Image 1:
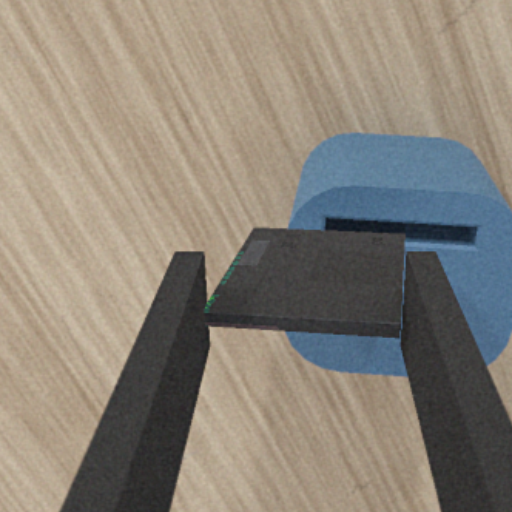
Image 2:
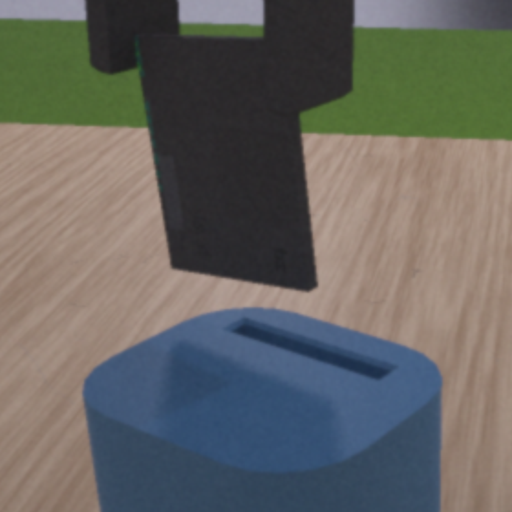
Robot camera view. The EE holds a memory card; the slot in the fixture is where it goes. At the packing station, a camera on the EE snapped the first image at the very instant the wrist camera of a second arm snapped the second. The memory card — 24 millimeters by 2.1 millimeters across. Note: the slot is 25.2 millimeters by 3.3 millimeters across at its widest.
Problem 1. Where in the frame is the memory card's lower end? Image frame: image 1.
(328, 236)

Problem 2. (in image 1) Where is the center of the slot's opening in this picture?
(400, 233)

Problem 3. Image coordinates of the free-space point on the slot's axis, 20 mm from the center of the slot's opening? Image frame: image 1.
(408, 279)

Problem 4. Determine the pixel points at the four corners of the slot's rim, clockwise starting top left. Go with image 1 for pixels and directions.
(325, 218), (478, 228), (475, 247), (324, 237)

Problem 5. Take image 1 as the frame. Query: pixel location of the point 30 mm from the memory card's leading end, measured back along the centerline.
(302, 317)

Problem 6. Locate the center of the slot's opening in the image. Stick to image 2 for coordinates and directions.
(307, 347)

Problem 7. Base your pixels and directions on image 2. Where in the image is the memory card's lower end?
(242, 278)

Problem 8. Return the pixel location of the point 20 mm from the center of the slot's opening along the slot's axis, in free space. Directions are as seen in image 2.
(301, 203)

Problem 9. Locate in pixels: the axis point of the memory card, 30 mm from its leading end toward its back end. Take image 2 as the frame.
(211, 53)

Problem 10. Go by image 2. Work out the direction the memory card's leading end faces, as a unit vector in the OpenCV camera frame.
[0.06, 0.91, 0.40]

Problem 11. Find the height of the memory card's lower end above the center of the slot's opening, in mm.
6.7 mm

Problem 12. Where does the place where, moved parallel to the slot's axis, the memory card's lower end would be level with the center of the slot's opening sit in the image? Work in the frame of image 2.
(245, 322)

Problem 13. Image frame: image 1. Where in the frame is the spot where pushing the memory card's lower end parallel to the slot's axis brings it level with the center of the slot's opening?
(330, 222)

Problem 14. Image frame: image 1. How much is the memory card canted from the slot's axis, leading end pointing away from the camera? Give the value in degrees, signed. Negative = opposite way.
0

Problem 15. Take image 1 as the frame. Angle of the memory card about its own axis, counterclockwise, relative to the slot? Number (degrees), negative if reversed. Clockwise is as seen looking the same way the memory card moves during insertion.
3

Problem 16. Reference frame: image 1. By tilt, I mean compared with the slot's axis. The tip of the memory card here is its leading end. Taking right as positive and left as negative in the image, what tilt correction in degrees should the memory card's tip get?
-5°

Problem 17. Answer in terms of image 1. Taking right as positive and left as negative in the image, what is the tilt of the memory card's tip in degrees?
5°

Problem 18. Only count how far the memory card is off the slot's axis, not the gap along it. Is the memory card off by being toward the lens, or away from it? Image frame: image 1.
Toward the lens, 2.4 mm.

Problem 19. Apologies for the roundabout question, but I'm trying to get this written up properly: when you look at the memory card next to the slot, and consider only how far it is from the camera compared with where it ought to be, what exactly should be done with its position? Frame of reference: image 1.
Move it farther from the camera
